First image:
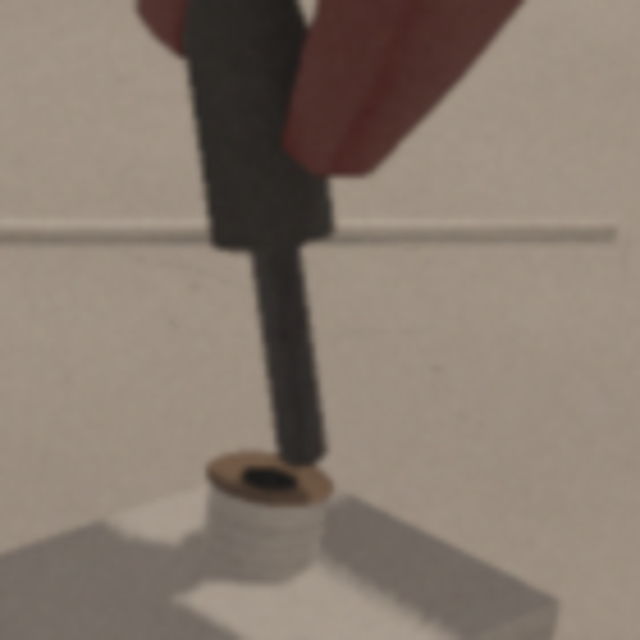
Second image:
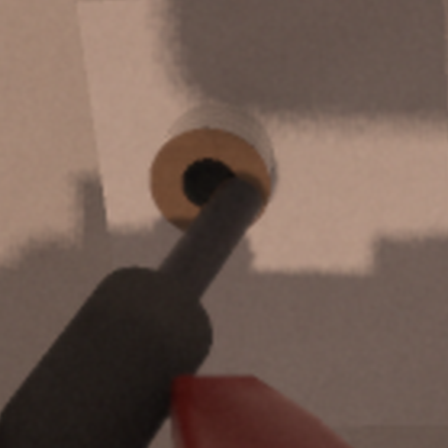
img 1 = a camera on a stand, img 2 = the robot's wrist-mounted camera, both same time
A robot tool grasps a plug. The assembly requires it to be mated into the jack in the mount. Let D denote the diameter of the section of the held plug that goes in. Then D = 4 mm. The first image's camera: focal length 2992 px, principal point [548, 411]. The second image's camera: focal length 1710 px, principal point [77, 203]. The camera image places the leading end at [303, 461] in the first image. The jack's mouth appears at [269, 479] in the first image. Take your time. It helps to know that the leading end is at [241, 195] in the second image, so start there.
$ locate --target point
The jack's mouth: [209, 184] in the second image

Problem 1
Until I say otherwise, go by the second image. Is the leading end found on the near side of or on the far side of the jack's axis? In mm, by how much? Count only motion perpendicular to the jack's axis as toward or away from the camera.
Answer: 1 mm to the near side
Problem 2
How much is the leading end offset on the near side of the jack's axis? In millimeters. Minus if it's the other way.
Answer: 1
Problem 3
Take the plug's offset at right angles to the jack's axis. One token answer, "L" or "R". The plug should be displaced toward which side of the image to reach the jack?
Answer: L
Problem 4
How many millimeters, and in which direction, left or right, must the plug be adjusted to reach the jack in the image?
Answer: 3 mm, left
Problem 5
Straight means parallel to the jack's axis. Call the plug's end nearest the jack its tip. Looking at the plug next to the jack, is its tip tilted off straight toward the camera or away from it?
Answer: Its tip is tilted off toward the camera.
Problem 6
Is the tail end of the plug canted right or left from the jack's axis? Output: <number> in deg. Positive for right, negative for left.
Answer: -13
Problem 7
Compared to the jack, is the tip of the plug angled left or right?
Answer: Right.
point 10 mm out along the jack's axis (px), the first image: [287, 361]
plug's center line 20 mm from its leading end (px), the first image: [270, 210]
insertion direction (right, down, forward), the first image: [-0.17, 0.91, 0.38]
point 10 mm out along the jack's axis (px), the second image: [193, 239]
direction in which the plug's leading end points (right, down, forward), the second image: [0.43, -0.51, 0.74]
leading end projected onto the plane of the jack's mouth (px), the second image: [245, 181]
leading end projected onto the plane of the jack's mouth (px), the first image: [298, 493]
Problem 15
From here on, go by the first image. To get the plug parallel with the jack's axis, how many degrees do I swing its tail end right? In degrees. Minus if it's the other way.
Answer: 16
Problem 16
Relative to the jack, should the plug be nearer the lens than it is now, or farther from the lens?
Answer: Farther
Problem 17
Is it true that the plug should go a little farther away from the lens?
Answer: Yes
